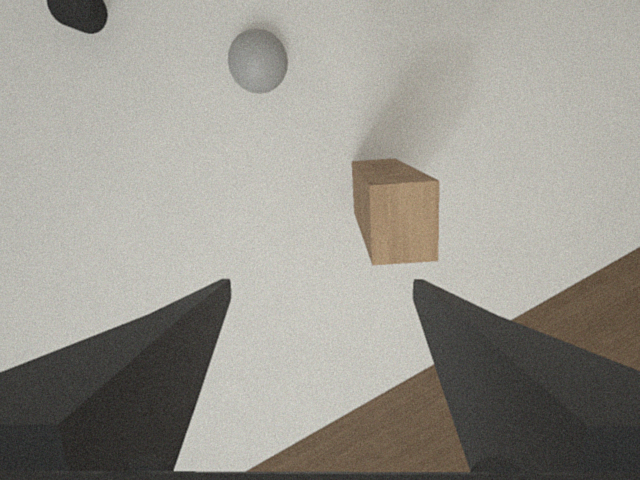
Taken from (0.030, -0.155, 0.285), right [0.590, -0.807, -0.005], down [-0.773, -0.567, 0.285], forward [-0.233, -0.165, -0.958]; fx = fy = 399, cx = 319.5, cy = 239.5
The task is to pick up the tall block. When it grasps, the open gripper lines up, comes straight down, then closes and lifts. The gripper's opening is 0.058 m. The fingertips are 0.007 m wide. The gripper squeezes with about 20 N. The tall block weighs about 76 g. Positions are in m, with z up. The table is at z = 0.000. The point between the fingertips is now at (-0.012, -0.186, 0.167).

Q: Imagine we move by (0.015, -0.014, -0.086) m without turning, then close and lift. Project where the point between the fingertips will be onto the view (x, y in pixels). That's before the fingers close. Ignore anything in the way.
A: (360, 216)

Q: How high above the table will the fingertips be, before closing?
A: 0.081 m

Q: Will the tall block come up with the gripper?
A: No
